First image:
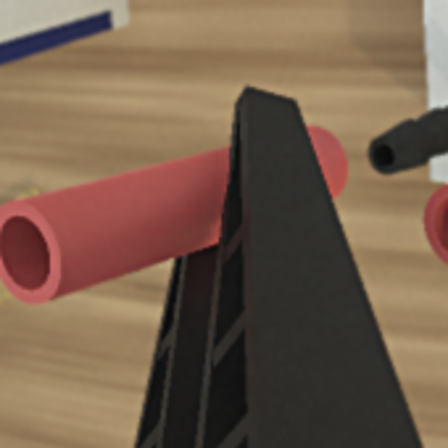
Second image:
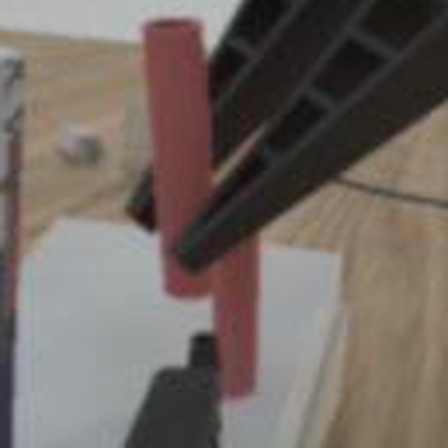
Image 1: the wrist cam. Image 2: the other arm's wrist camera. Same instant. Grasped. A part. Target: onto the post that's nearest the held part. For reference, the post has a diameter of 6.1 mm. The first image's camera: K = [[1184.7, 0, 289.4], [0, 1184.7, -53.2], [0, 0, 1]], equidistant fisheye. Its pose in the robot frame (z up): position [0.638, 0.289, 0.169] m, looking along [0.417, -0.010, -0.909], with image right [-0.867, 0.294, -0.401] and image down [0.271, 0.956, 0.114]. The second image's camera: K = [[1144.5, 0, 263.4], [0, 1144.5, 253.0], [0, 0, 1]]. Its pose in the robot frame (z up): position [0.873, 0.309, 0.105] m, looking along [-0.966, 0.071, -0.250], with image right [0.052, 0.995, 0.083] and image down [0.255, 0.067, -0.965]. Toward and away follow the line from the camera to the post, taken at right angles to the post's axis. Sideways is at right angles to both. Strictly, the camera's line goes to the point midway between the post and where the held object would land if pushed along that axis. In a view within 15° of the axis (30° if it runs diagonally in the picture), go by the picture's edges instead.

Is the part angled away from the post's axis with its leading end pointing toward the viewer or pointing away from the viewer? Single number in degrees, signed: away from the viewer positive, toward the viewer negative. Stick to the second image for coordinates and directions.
-6
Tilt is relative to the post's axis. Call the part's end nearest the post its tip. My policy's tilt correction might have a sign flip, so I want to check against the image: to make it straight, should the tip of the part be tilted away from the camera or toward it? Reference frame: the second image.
The tip should be tilted away from the camera.
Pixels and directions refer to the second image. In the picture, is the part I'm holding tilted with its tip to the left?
No
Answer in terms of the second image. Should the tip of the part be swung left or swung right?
It should be swung left.
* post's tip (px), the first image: (384, 155)
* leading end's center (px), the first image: (315, 164)
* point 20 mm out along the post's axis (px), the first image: (272, 203)
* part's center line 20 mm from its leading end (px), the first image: (200, 200)
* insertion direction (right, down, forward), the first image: [0.64, -0.11, 0.76]
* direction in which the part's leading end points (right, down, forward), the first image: [0.58, -0.03, 0.81]
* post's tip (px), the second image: (204, 338)
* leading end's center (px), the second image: (191, 288)
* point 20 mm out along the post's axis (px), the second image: (203, 234)
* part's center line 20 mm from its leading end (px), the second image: (183, 172)
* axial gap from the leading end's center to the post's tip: 11 mm
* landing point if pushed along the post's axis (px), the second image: (192, 342)
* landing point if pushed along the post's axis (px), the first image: (372, 141)
